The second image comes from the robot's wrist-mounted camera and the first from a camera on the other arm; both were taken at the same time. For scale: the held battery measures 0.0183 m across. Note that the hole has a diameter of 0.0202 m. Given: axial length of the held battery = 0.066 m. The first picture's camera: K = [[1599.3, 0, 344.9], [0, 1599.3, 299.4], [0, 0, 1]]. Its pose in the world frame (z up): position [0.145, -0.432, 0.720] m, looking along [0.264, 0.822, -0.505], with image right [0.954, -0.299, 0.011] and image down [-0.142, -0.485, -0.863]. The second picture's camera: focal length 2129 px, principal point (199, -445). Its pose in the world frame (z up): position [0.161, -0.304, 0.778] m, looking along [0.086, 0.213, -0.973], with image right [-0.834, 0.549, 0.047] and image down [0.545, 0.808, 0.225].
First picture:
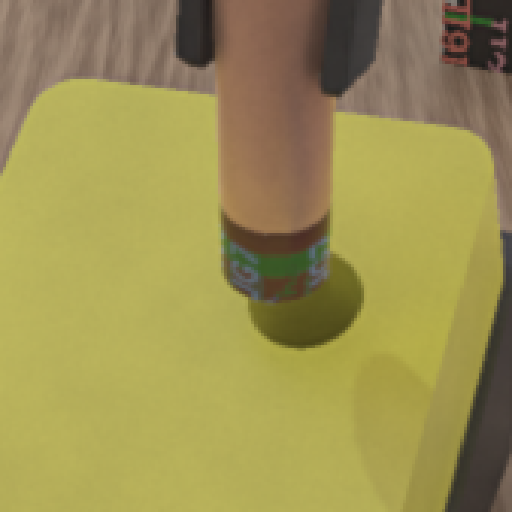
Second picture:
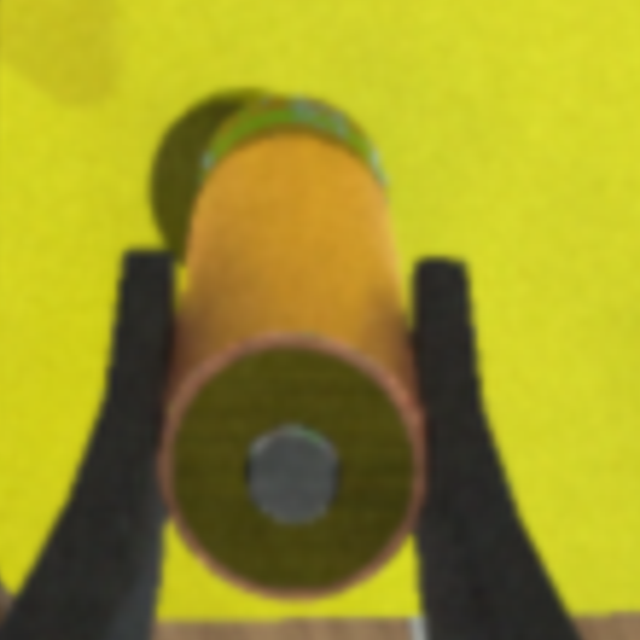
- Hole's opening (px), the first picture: (305, 298)
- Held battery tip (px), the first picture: (275, 265)
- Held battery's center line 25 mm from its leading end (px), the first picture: (276, 150)
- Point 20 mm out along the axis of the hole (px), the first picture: (286, 235)
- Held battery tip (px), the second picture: (292, 187)
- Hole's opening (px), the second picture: (247, 188)
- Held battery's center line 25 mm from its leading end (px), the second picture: (292, 272)
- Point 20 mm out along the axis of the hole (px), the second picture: (262, 186)
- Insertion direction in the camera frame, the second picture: [-0.05, 0.29, 0.96]
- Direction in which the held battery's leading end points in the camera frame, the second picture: [0.04, 0.00, 1.00]
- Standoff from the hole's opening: 10 mm
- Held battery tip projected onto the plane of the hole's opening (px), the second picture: (283, 187)
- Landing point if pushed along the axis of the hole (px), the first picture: (285, 295)
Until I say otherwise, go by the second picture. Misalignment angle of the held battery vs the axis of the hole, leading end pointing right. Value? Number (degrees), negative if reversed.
5
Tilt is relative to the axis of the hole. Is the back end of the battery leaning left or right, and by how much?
Left, 5°
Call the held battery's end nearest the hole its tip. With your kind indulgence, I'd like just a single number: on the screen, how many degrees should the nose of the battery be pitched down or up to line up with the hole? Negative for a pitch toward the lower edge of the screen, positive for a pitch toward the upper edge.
-17°
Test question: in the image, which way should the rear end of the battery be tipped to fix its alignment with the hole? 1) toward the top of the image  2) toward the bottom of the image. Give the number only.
1
